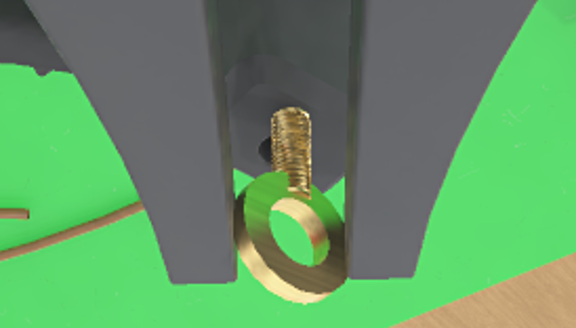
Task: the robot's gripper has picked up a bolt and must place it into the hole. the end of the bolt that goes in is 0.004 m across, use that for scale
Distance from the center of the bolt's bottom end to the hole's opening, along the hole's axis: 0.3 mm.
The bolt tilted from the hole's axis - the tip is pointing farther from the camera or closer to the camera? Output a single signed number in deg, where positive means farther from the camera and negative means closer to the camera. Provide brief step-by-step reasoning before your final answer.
If it were straight, the bolt would be seen about 45° from end-on
It's seen about 50° from end-on
Its rear end leans 50 - 45 = 5° farther from the camera, so its tip points closer to the camera
Answer: -5
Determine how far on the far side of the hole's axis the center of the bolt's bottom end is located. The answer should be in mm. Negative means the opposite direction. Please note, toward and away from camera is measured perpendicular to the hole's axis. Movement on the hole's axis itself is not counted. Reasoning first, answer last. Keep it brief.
Tip at (290, 119), hole at (280, 151)
Gap along the axis ≈ 0.3 mm
Pushed straight in, it lands at (290, 117)
Its miss has a component of 34.4 px closer to the camera
Scale that way ≈ 6.66 px/mm
Offset = 34.4 / 6.66 = 5.2 mm
Answer: -5.2
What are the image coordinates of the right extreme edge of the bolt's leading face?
(310, 118)
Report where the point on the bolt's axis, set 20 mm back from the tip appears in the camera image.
(292, 284)
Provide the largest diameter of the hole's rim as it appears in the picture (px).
43 px
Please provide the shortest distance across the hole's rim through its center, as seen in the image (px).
30 px
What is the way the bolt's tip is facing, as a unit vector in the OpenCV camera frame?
[0.00, -0.86, 0.50]
